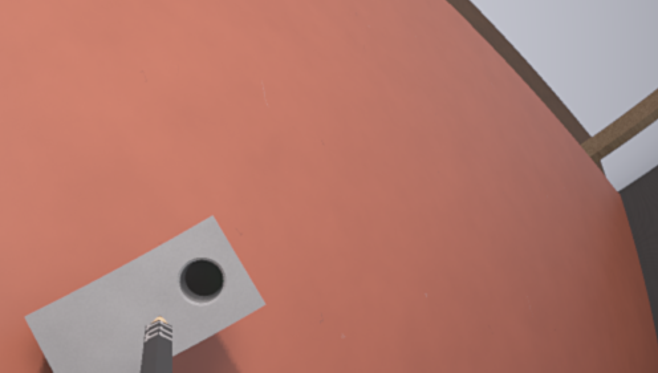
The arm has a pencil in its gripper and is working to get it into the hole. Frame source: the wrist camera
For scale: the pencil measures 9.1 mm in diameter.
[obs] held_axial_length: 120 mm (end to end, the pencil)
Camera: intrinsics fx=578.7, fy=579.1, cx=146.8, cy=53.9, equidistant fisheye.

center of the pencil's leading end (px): (160, 316)
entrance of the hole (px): (201, 281)
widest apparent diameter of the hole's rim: 45 px
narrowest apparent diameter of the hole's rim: 43 px
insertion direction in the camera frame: [0.13, 0.33, 0.93]
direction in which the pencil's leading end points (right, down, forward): [0.05, 0.02, 1.00]
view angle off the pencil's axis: 25°
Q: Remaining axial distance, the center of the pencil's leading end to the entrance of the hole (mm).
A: Hard to tell when looking along the axis: roughly 15 to 37 mm. A side view would settle it.
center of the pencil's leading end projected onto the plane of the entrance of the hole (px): (167, 309)
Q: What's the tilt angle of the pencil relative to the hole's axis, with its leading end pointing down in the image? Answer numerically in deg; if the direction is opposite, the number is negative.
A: -18
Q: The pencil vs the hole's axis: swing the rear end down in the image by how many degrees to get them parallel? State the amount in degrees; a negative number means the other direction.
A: -18
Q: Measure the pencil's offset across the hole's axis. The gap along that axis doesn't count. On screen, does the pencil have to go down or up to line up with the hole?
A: Up
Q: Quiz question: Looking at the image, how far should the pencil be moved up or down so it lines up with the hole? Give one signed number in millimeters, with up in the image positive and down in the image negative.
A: +10 mm
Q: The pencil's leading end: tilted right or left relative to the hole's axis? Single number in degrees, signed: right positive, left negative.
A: -4
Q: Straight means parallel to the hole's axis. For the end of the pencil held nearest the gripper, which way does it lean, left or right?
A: right
